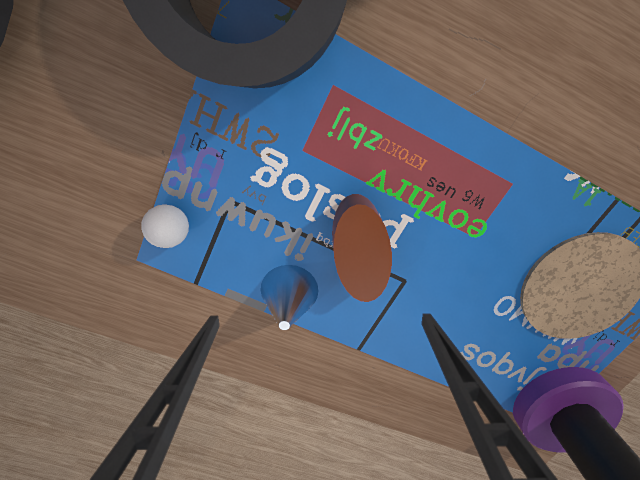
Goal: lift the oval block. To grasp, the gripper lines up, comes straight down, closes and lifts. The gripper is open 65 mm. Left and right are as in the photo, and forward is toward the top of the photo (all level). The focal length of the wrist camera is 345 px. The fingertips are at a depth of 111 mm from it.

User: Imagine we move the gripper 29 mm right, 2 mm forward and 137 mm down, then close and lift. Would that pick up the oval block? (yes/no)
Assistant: no

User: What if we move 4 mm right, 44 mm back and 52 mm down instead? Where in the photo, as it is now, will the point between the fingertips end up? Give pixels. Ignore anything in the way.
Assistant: (327, 331)

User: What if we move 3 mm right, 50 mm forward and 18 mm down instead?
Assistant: (330, 151)

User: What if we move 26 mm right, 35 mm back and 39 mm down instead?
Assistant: (375, 330)
